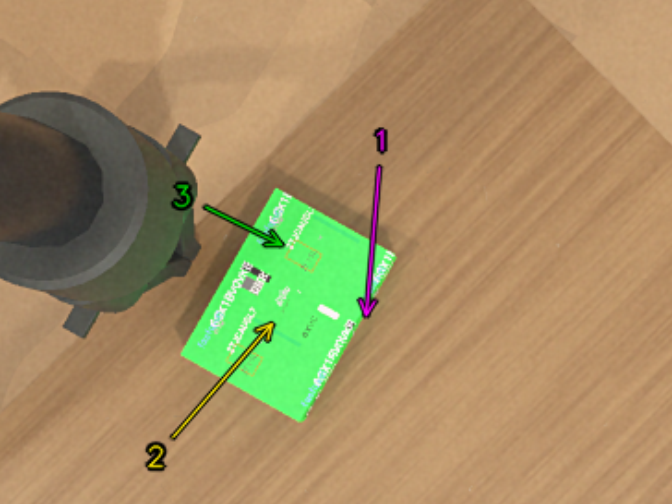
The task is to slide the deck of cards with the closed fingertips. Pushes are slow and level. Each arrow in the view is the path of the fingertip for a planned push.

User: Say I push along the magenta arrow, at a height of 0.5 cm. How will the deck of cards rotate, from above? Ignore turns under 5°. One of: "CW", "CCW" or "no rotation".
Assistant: CW
